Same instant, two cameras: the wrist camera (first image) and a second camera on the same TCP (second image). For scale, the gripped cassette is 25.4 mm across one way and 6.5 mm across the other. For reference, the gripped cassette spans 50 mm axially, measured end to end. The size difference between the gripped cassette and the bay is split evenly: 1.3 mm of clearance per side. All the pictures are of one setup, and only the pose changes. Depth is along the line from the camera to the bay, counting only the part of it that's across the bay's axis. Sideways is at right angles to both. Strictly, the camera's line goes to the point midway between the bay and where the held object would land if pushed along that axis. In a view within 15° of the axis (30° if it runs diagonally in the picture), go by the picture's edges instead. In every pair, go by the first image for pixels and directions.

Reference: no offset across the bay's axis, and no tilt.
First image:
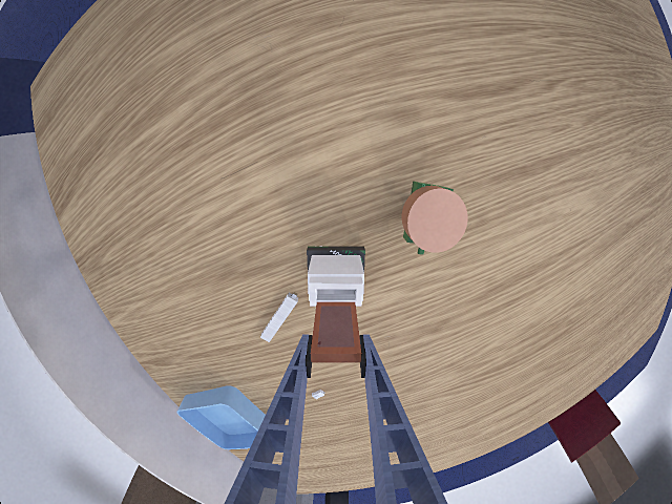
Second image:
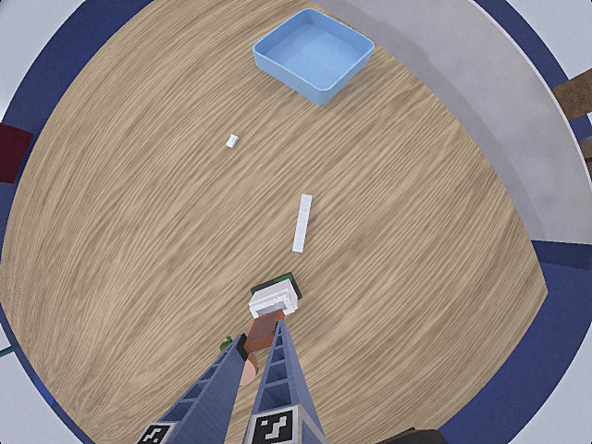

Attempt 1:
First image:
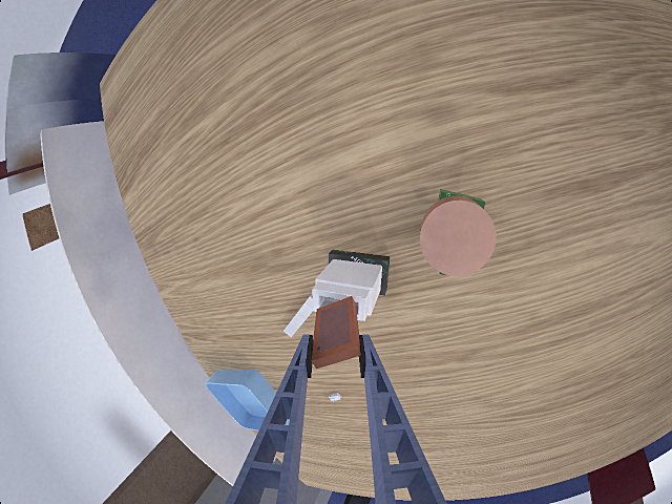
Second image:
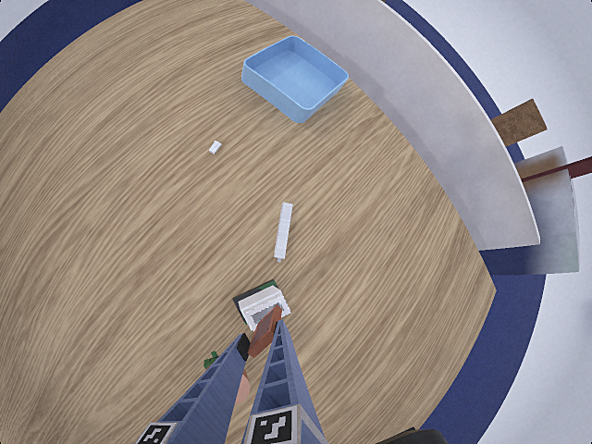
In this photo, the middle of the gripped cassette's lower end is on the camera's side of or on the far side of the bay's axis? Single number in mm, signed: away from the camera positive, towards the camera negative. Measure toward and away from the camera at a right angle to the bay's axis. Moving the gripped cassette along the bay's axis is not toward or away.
-2

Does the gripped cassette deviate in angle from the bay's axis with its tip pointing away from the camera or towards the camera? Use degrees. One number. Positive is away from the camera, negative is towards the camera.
9

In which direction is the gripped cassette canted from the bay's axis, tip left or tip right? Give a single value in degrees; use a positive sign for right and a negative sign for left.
-17

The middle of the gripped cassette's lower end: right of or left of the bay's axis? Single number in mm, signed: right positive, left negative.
-1

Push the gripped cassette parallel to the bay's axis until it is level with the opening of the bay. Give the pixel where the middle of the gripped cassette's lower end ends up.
[338, 302]

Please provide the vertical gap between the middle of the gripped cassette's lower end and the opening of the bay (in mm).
4 mm

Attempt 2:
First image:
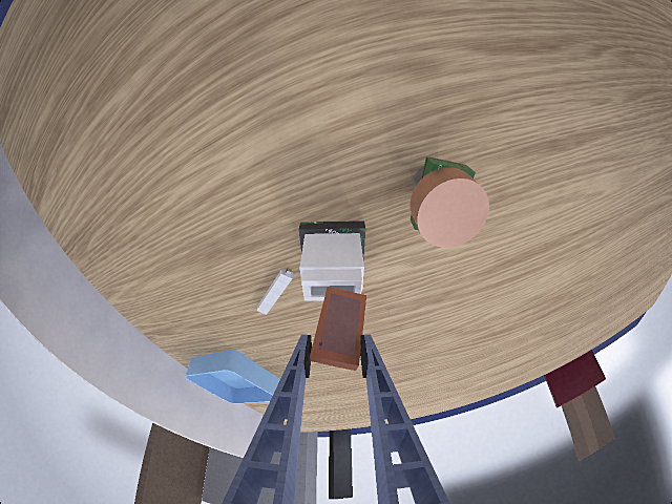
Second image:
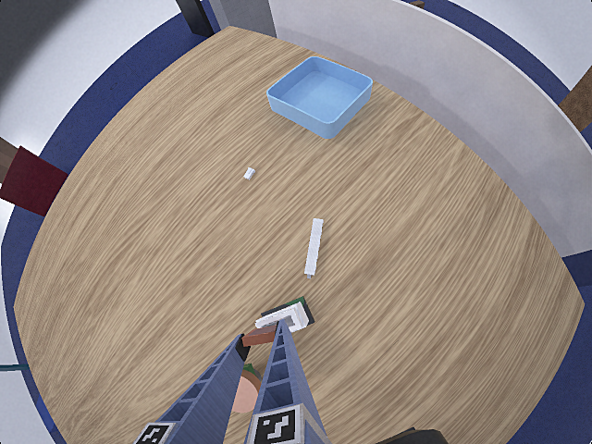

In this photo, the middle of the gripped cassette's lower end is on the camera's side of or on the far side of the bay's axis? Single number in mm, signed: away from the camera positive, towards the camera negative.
0

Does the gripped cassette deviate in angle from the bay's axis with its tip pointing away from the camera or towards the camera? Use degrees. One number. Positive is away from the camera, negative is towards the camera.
0

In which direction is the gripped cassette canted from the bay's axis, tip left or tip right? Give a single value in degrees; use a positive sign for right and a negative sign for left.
9

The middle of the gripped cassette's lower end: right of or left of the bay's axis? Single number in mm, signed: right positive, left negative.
9

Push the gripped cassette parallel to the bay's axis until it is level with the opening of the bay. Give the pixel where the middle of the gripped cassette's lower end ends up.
[345, 291]

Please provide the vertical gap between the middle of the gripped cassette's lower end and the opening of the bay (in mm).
3 mm

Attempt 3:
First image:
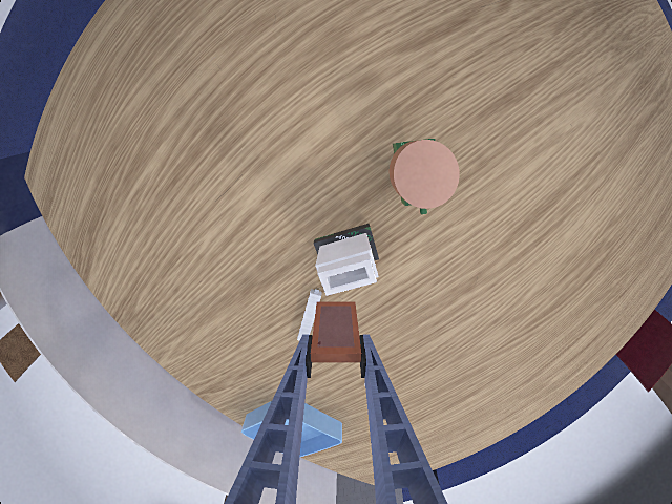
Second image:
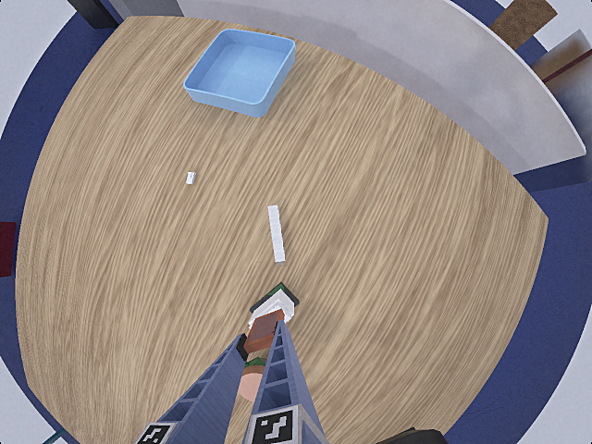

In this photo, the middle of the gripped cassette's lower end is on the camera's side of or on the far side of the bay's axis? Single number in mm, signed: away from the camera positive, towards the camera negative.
12

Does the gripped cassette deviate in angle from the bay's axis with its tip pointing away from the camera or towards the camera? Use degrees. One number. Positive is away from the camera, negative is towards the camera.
2

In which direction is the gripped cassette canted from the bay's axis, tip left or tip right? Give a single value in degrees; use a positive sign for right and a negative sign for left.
-2

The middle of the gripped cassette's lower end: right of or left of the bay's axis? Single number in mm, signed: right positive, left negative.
-8

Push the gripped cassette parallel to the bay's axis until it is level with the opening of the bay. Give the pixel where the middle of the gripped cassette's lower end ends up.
[336, 292]

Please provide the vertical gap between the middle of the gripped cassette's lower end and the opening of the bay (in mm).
17 mm

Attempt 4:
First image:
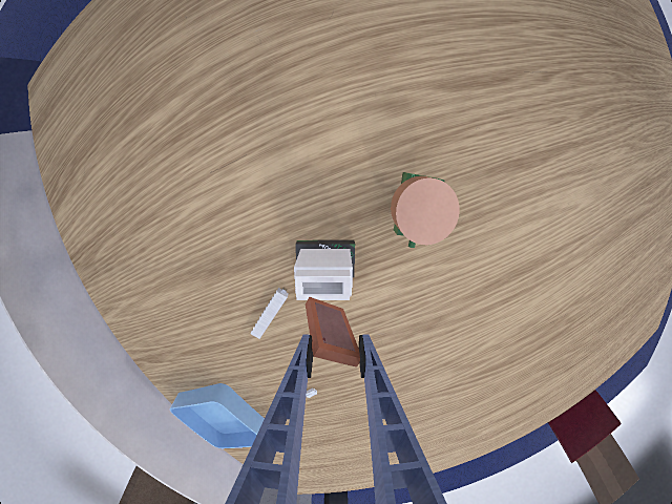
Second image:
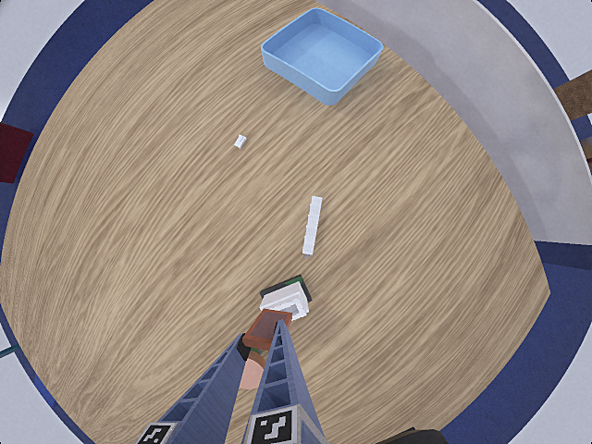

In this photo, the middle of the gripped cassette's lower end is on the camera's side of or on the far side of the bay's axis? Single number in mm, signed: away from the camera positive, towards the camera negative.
7

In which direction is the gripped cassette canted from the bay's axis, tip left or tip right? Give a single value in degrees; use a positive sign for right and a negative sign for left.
-10

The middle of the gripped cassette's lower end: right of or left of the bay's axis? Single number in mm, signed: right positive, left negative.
2

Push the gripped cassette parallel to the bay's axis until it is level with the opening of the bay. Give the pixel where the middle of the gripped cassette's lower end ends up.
[325, 297]

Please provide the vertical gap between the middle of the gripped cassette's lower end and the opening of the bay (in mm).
12 mm

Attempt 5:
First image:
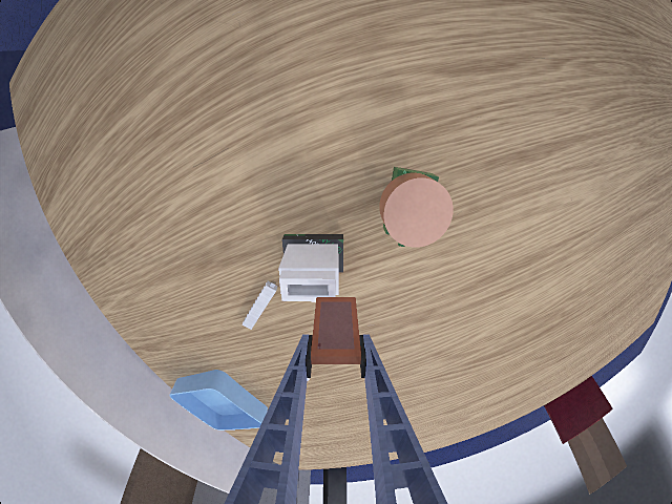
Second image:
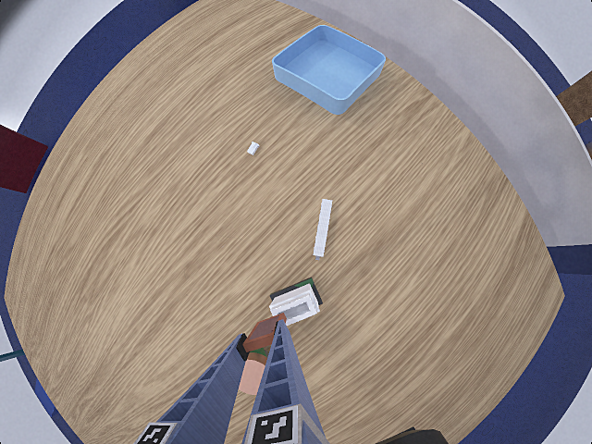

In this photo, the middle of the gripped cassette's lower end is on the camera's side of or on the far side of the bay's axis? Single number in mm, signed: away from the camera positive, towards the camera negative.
0

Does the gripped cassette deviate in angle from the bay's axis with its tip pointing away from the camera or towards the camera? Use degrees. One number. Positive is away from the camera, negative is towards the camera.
0

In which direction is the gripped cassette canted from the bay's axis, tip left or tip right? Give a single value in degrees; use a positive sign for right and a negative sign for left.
0

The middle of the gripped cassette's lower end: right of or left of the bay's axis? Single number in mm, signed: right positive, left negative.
19

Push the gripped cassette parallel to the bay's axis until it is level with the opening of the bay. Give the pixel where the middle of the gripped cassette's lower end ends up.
[336, 293]

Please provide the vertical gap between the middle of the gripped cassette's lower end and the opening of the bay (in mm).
8 mm
